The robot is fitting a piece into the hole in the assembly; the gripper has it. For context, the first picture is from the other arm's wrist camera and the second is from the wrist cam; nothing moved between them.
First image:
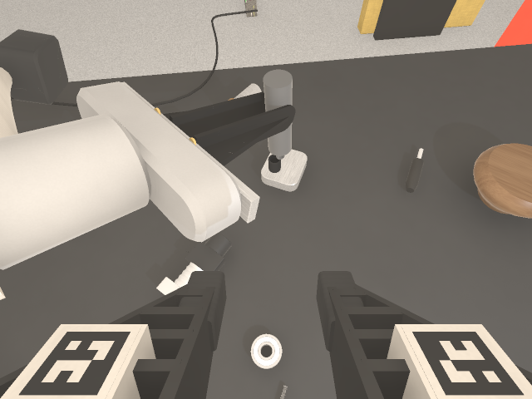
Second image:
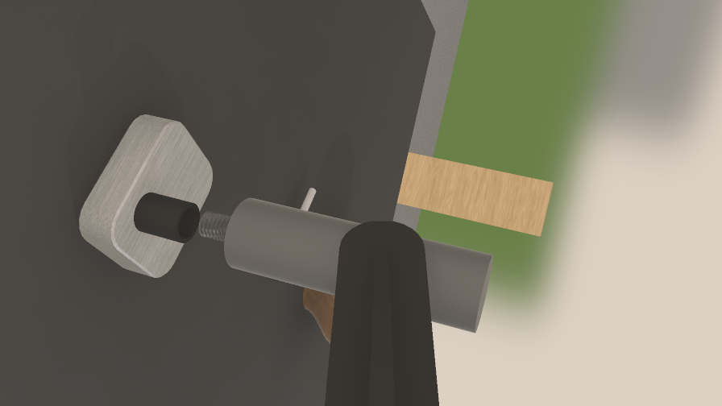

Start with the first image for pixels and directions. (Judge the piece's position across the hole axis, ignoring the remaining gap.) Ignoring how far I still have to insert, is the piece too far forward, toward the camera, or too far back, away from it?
It's too far back.
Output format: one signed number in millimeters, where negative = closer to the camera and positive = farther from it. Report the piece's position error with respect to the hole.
1.0
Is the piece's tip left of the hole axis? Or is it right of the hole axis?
right
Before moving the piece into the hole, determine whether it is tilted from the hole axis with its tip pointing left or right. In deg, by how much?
right, 2 degrees
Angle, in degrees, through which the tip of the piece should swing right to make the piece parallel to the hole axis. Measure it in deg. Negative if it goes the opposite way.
-2
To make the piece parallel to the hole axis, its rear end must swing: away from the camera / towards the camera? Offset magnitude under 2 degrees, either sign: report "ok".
ok
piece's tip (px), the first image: (280, 156)
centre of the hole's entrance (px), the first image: (274, 159)
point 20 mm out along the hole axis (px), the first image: (274, 144)
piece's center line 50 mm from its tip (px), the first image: (278, 114)
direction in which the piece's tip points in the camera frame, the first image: [0.05, 0.51, 0.86]
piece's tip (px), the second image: (205, 223)
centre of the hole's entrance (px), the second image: (188, 223)
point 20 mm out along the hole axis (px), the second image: (250, 239)
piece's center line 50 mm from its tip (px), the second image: (365, 263)
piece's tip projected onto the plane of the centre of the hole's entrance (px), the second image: (198, 221)
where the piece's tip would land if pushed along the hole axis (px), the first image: (280, 158)
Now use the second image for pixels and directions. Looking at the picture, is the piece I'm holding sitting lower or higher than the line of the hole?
higher
